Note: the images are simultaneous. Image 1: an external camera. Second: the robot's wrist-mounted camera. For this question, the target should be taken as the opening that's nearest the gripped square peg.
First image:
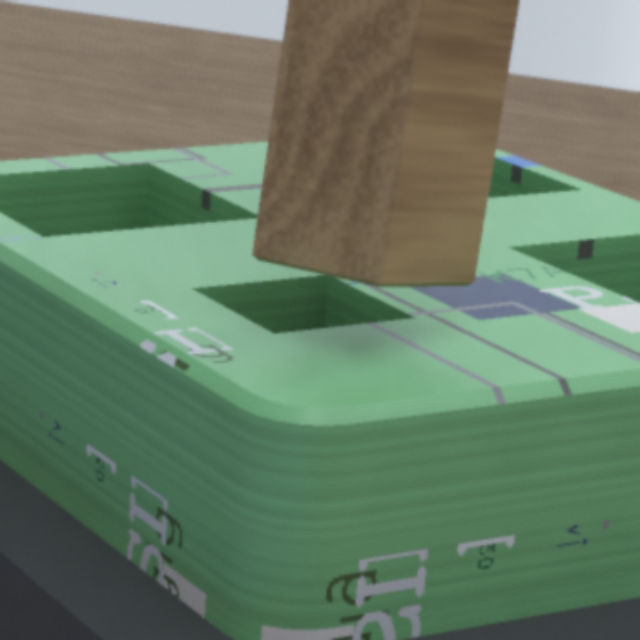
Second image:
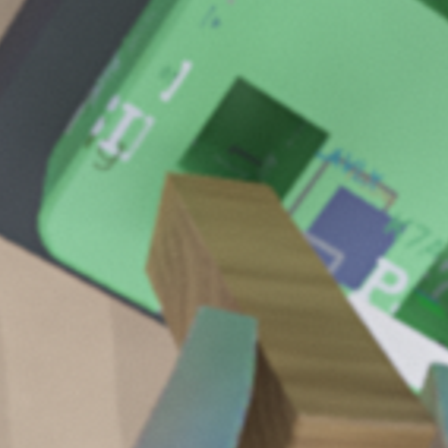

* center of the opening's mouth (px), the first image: (302, 302)
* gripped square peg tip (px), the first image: (362, 273)
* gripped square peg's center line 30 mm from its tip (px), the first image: (396, 49)
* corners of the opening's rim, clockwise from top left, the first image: (191, 288), (328, 274), (416, 317), (273, 333)
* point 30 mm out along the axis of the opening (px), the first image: (318, 94)
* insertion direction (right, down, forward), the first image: [-0.04, 0.94, 0.34]
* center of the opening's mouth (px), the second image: (253, 150)
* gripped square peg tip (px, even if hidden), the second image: (206, 226)
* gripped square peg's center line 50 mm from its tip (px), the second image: (270, 342)
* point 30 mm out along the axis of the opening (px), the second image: (266, 206)
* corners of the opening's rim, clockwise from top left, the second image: (238, 74), (331, 134), (268, 221), (174, 166)
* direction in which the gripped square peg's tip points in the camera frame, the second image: [-0.32, -0.43, 0.85]
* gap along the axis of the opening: 9.0 mm
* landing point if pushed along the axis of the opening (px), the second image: (204, 209)
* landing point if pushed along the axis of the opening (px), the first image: (357, 336)

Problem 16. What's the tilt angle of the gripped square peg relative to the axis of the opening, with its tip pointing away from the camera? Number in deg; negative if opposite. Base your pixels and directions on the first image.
-9

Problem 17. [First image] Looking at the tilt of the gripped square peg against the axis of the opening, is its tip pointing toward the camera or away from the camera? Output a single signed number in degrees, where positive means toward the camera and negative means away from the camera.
+9

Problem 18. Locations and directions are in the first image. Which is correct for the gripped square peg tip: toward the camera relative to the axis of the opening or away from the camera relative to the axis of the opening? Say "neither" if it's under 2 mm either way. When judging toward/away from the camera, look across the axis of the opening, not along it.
toward

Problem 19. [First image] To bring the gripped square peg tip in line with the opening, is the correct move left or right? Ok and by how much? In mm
left, 8.0 mm

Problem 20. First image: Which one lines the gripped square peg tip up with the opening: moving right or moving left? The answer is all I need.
left

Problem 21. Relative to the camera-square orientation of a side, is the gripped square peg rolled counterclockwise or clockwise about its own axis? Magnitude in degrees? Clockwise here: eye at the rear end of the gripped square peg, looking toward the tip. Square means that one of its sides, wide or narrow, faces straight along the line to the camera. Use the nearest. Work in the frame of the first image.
clockwise, 35 degrees

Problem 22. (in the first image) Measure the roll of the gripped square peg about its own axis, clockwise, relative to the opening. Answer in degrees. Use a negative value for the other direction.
-20

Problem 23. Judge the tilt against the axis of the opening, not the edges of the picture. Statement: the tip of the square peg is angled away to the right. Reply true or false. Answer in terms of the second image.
false

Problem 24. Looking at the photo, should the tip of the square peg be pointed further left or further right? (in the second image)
It should be pointed further right.

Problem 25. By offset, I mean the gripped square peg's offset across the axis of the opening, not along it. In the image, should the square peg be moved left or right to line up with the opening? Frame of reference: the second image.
Right

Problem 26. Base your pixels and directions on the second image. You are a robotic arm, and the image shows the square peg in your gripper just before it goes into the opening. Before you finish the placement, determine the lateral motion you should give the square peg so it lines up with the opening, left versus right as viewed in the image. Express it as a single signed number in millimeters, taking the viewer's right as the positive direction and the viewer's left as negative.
+12.1 mm
